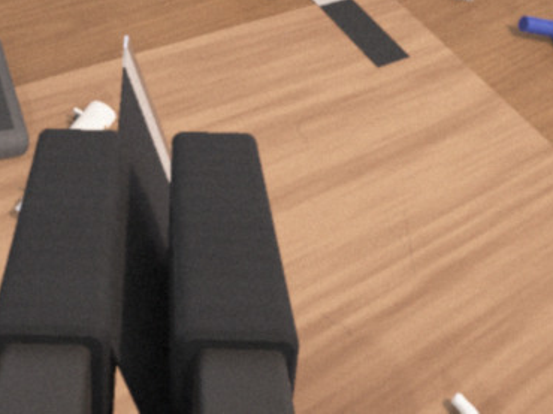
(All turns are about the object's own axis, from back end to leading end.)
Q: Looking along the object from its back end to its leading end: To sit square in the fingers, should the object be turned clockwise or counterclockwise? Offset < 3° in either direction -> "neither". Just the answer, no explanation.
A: clockwise
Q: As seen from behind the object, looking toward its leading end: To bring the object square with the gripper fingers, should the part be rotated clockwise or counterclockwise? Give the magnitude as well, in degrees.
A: clockwise, 19°
